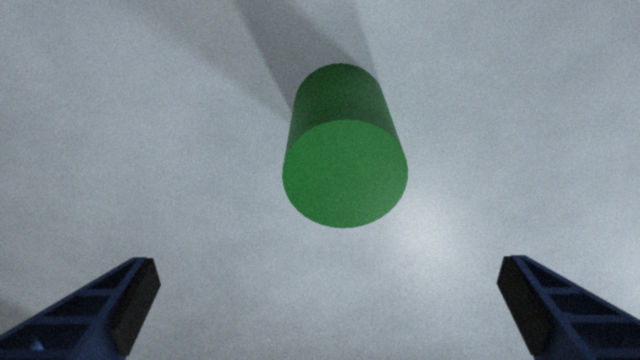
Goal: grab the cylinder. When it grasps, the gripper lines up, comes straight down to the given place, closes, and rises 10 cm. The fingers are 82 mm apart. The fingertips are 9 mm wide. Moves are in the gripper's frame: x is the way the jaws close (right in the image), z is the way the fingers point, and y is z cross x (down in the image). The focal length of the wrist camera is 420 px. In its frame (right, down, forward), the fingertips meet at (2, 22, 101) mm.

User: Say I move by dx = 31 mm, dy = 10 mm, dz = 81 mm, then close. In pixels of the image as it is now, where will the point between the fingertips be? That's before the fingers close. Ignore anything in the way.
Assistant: (400, 150)

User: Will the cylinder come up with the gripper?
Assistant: No.

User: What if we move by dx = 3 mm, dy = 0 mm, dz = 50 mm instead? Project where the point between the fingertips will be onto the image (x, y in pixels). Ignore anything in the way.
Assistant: (334, 168)

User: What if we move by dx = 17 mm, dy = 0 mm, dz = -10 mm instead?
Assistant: (404, 301)

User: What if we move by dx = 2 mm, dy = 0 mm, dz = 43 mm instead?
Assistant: (333, 178)

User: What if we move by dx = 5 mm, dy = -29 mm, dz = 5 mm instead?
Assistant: (348, 155)

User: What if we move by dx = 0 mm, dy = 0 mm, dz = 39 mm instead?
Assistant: (326, 183)

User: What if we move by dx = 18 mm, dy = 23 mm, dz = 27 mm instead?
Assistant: (384, 264)

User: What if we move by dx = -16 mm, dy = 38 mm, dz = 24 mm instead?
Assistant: (279, 303)
